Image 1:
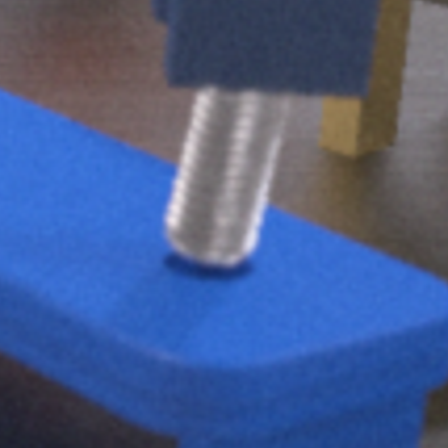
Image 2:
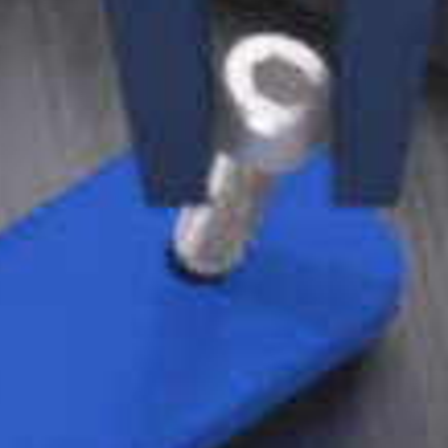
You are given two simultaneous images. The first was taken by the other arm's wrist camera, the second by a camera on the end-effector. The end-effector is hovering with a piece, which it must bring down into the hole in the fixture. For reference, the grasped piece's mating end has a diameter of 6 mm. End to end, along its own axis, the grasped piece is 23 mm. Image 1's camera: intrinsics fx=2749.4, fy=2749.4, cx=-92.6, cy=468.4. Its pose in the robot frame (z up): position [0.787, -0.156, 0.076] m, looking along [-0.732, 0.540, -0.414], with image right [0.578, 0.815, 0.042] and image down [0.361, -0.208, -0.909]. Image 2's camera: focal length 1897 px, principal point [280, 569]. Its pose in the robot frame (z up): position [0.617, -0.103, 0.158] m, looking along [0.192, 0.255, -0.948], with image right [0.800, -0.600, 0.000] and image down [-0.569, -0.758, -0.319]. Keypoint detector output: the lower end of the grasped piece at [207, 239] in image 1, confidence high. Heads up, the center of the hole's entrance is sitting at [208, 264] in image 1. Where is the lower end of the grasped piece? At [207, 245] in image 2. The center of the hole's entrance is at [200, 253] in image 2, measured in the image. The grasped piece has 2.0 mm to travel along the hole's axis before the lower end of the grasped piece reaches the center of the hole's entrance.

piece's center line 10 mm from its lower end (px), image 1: [239, 115]
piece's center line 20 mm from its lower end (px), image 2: [270, 101]
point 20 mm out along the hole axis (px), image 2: [190, 129]
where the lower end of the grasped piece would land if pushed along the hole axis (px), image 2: [208, 256]
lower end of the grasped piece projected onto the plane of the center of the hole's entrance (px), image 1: [205, 267]

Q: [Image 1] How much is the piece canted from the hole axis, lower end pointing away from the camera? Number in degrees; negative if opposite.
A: +15

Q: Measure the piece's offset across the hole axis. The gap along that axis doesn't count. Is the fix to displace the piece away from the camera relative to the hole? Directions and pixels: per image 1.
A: Yes

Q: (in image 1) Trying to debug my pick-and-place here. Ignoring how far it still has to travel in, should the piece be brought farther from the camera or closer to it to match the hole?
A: Farther

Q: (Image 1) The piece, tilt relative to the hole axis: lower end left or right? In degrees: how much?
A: left, 7°

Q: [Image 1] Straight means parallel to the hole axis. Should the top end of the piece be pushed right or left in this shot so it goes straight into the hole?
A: Left.

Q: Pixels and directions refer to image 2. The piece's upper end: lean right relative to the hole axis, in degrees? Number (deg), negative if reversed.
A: +16
